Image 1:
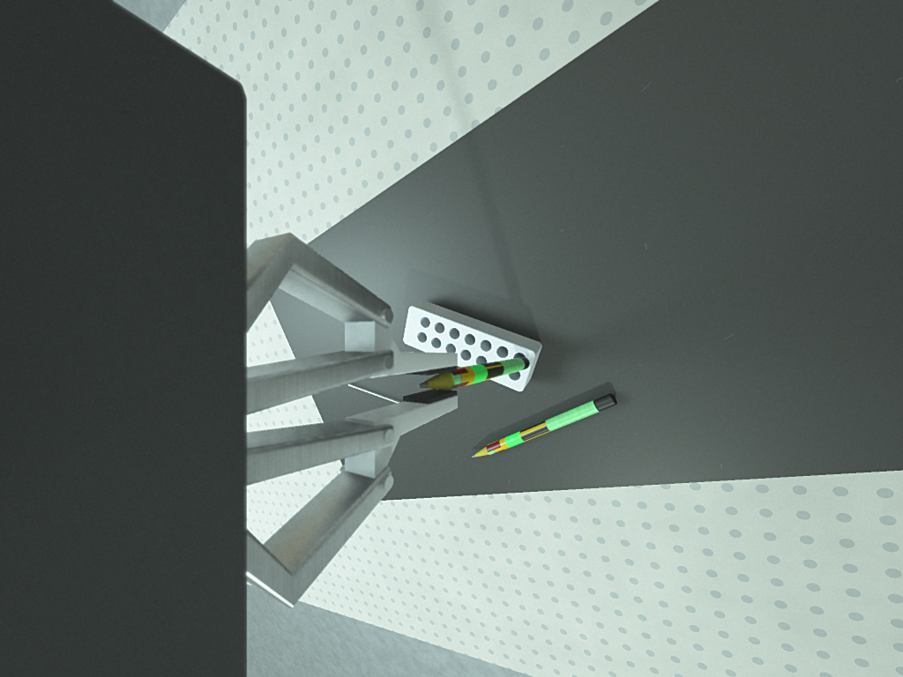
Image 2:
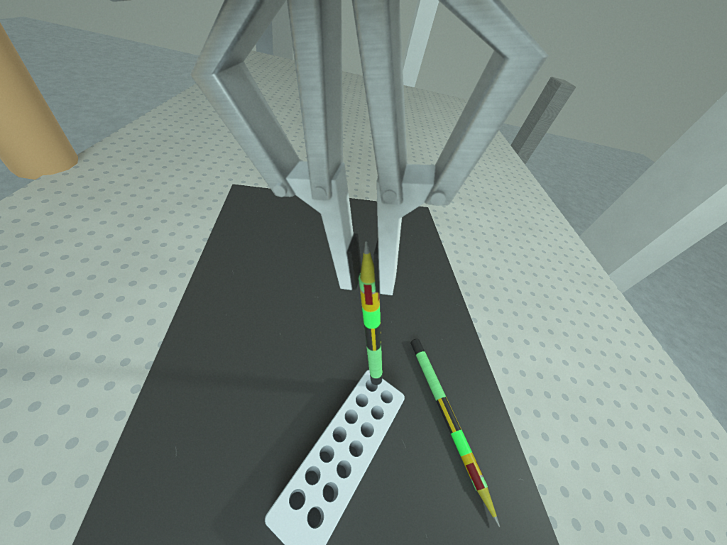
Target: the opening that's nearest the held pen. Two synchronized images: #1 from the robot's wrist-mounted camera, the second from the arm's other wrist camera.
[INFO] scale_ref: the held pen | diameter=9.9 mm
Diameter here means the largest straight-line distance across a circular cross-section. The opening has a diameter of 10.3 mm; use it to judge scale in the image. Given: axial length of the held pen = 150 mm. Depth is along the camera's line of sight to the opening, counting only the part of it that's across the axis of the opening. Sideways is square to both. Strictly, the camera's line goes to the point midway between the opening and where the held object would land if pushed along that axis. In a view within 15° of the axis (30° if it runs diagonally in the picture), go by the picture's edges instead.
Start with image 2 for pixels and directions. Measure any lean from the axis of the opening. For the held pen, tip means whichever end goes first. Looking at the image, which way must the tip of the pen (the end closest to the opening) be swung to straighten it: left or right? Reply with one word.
left
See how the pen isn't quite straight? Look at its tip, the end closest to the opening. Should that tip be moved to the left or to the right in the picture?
Left
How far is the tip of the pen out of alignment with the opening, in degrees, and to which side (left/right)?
13 degrees, right
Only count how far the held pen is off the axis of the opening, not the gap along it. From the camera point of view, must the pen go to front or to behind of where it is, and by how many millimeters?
To front, 4.8 mm
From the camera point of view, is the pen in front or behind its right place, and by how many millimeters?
Behind, 4.8 mm
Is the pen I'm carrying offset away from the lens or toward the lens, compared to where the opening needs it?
It's offset away from the lens.
